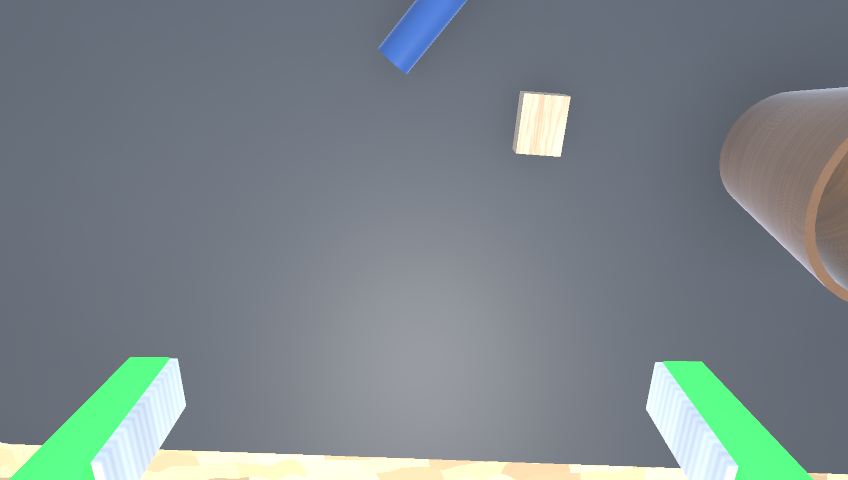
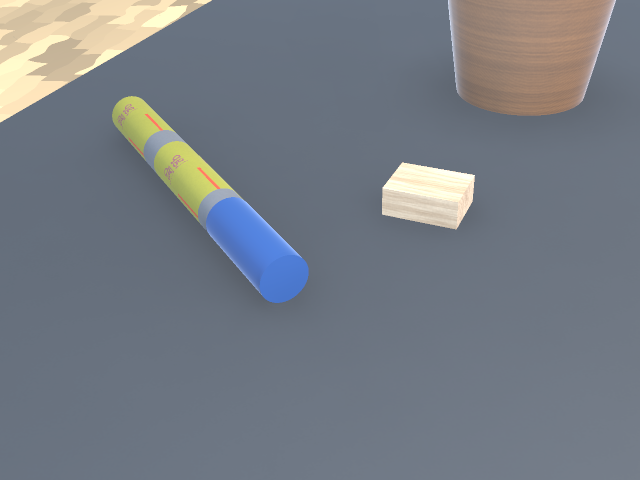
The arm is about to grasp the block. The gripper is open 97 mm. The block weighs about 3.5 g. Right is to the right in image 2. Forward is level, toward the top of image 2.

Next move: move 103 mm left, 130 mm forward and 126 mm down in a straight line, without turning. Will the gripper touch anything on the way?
No
